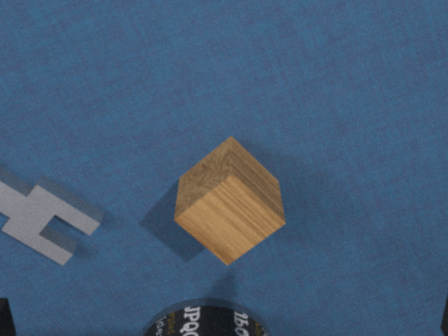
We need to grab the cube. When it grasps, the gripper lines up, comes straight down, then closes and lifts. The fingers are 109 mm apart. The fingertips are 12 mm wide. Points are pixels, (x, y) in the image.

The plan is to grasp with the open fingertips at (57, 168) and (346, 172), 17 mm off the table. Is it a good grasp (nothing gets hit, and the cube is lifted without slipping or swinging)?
No.
